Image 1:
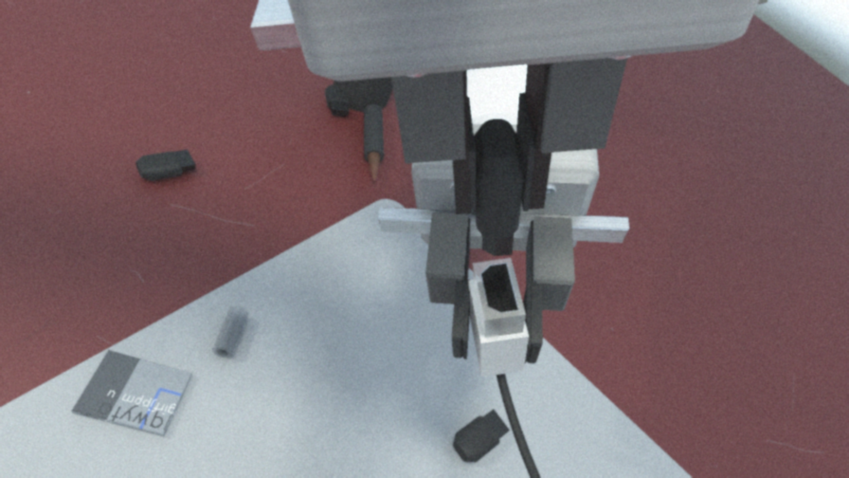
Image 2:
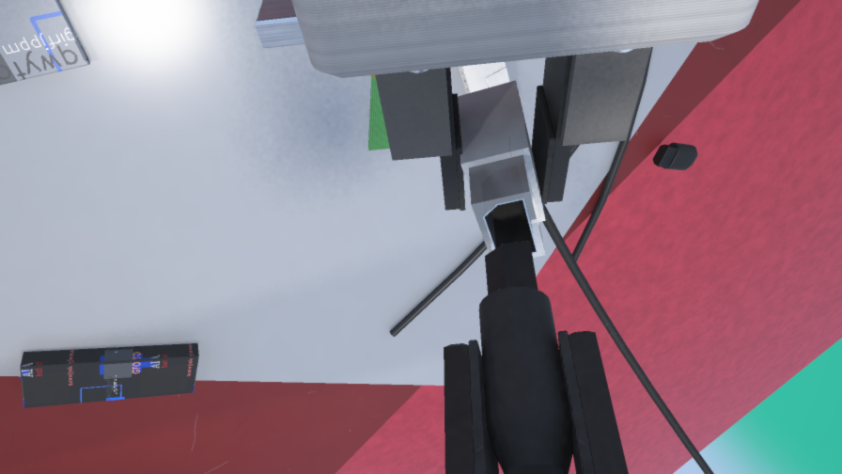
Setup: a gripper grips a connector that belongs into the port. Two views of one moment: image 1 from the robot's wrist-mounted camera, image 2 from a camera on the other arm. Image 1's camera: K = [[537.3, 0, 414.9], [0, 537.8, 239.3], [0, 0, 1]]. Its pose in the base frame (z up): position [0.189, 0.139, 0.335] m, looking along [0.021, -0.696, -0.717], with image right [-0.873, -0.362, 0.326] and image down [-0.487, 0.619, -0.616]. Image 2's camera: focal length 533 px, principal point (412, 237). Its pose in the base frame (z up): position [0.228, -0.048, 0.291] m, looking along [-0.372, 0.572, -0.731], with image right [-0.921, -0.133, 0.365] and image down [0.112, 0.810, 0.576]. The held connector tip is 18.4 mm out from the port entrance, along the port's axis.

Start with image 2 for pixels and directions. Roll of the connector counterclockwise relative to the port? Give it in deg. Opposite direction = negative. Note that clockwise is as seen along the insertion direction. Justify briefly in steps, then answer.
Across its leading end, its midline runs from (488, 274) to (533, 269)
Matched to the port, that would run from (489, 276) to (533, 268)
So it's rolled about 6° clockwise
Final answer: -6

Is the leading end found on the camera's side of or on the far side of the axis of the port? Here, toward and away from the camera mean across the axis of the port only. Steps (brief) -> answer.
Image 2: leading end at (510, 272), port at (510, 231)
Image 1: leading end at (494, 233), port at (498, 287)
Let g be the gap along the axis, d the offset away from image 2's camera, and s the offset to the right in image 2
s ≈ -0.9 mm
In image 2 it looks 8.0 mm out along the axis: 0.74 g + 0.67 d = 8.0
In image 1 it looks 16.6 mm out along the axis: 0.53 g - 0.84 d + 0.1 s = 16.6
Solving: g = 18.3 mm, d = -8.3 mm
Final answer: Camera's side

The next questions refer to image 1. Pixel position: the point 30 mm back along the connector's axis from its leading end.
(496, 163)

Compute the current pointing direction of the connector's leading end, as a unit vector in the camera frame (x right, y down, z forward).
[0.10, 0.60, 0.80]

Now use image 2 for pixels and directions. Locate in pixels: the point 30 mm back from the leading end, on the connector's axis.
(529, 421)

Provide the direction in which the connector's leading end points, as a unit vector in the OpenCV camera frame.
[0.03, -0.74, 0.67]

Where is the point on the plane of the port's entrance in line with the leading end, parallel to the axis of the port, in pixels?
(502, 205)

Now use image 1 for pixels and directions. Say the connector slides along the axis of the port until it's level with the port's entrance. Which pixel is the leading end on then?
(493, 266)
